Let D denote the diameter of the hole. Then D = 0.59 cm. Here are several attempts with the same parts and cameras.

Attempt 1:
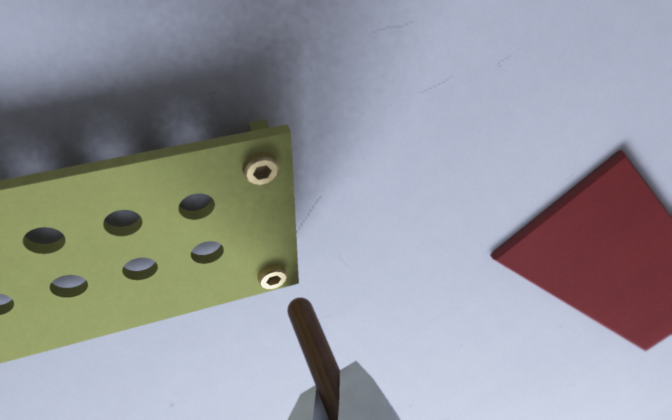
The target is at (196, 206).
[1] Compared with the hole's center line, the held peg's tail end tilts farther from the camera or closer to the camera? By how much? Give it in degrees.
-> 2.5 deg farther

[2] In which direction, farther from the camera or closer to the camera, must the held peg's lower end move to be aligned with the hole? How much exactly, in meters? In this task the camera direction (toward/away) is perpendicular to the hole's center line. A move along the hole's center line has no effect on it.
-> 0.0321 m closer

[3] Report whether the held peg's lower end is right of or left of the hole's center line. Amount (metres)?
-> 0.0121 m right

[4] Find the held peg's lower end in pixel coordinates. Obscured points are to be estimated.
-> (296, 300)

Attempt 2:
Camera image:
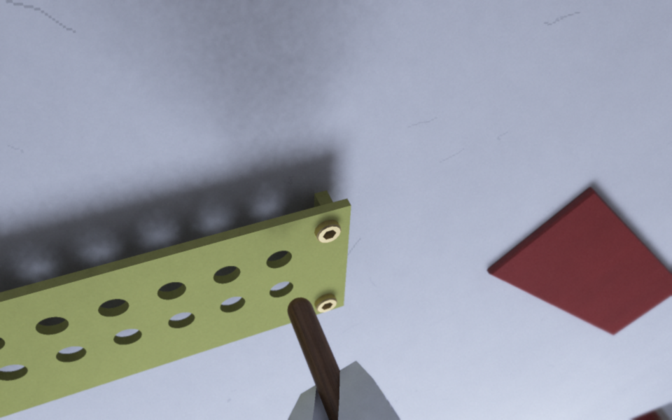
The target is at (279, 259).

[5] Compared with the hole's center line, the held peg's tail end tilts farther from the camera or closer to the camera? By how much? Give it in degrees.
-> 0.1 deg farther

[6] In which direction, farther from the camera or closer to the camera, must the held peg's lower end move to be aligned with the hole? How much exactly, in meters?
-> 0.0000 m

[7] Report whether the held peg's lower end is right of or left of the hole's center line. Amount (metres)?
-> 0.0000 m

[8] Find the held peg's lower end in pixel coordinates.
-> (296, 300)

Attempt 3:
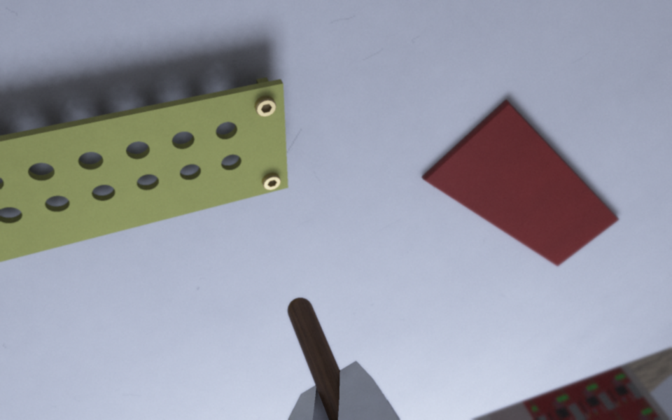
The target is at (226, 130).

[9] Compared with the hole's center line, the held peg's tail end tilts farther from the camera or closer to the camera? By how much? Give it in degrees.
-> 0.0 deg

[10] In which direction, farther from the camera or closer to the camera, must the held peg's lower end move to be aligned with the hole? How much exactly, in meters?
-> 0.0000 m

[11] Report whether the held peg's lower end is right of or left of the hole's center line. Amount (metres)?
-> 0.0000 m

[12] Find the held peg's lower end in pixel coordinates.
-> (296, 300)

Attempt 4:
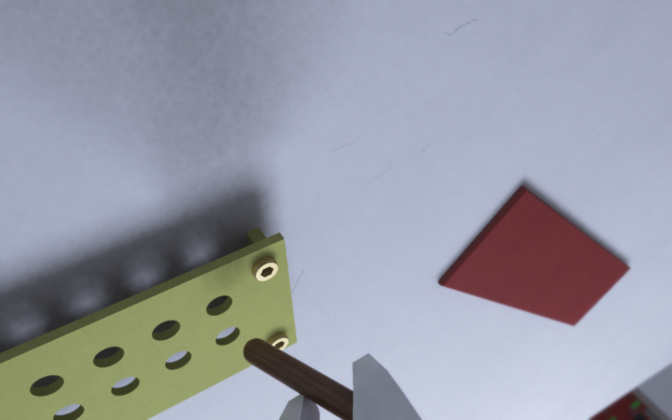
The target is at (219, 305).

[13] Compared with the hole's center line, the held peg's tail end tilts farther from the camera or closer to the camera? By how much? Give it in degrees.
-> 7.2 deg closer

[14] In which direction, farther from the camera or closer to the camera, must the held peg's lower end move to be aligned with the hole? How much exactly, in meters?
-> 0.0033 m closer

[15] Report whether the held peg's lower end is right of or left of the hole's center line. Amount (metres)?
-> 0.0009 m right

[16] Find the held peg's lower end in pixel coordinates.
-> (247, 346)

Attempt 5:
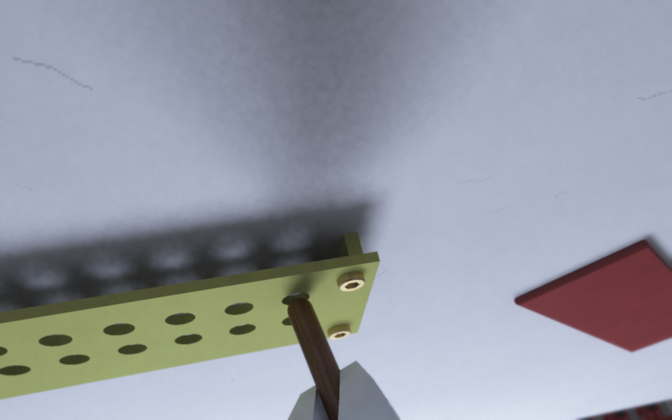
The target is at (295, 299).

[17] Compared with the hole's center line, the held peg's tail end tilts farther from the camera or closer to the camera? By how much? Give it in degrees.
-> 8.9 deg closer

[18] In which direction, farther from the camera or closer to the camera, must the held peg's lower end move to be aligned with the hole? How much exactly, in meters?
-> 0.0000 m

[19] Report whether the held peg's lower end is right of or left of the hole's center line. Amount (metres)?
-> 0.0000 m

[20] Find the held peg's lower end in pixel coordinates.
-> (296, 300)

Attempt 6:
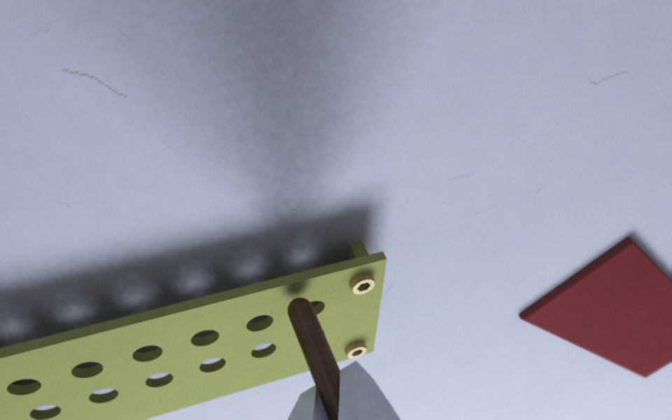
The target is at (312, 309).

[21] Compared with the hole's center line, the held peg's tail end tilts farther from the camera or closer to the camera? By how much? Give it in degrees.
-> 1.6 deg farther

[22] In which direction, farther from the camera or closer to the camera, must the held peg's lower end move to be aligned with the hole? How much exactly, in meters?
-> 0.0072 m farther

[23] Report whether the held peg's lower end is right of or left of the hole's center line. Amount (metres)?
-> 0.0026 m left

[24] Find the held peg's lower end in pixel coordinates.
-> (296, 300)

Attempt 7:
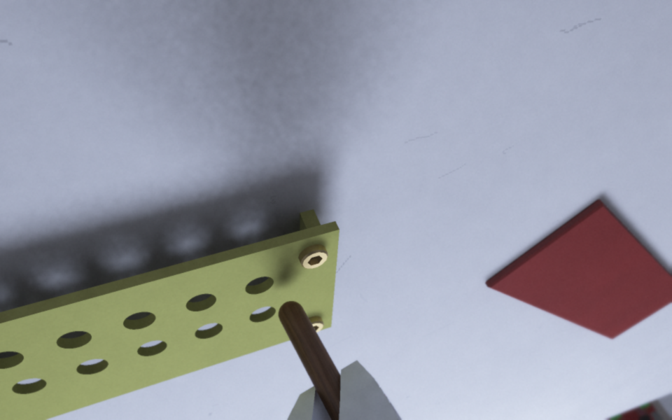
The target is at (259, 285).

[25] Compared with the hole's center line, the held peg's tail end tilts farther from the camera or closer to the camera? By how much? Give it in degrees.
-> 0.3 deg closer

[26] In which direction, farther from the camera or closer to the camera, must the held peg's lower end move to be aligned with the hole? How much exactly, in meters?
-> 0.0055 m closer

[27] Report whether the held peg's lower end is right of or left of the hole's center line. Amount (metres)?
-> 0.0037 m right

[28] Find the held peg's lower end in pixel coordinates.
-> (286, 304)

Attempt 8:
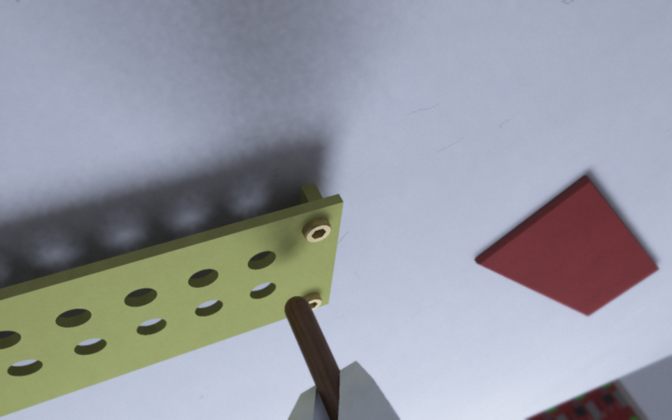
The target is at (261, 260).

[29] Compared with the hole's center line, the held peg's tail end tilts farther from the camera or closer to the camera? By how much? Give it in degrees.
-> 1.0 deg farther

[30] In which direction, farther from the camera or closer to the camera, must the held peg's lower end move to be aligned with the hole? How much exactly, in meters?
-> 0.0084 m closer

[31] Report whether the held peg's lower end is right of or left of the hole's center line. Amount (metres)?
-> 0.0027 m right

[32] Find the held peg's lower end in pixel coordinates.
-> (292, 298)
